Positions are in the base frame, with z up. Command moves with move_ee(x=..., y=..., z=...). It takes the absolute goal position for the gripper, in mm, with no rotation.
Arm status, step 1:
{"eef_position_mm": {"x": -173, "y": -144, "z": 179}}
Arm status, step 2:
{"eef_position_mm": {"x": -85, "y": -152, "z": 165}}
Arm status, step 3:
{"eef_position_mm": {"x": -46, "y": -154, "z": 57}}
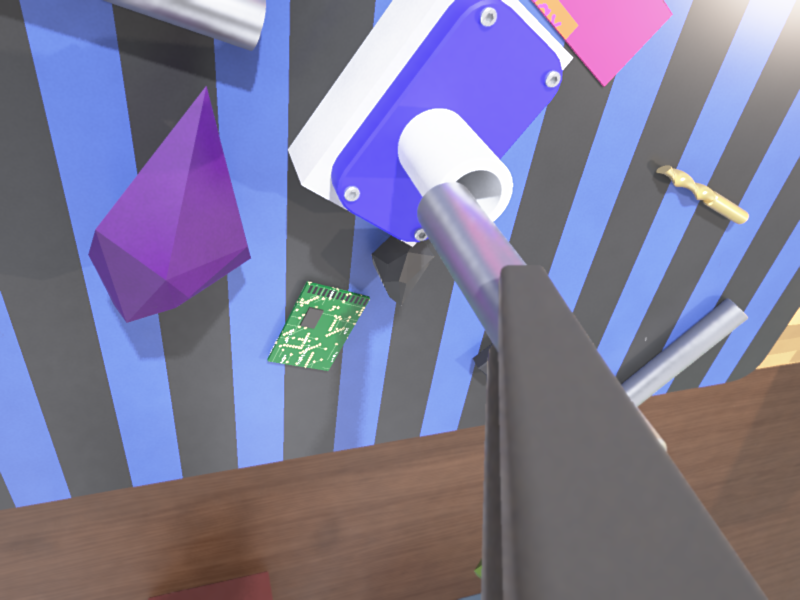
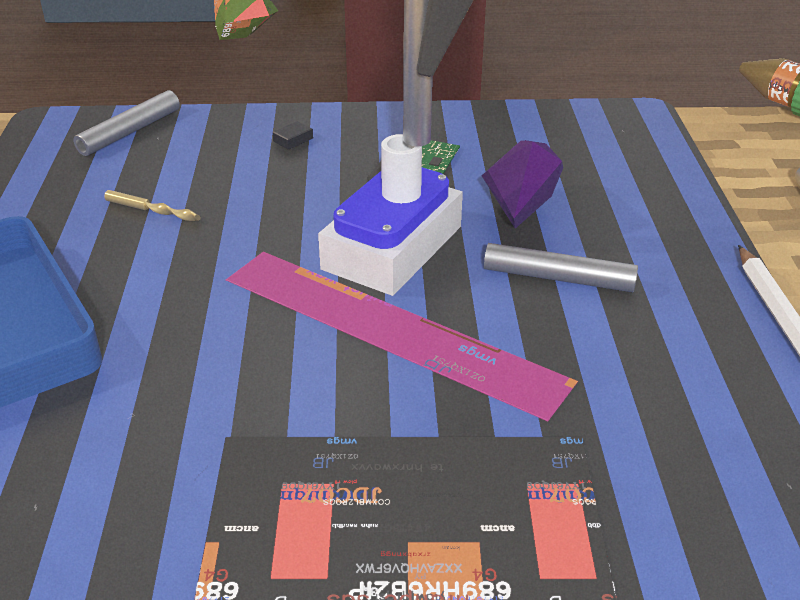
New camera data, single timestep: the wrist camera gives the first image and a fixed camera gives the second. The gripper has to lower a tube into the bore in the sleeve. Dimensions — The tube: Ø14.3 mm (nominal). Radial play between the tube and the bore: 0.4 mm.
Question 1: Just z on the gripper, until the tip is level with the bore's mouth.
move_ee(x=-46, y=-154, z=56)
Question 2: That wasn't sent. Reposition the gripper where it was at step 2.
move_ee(x=-85, y=-152, z=165)
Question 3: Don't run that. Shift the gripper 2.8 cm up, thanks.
move_ee(x=-46, y=-154, z=85)
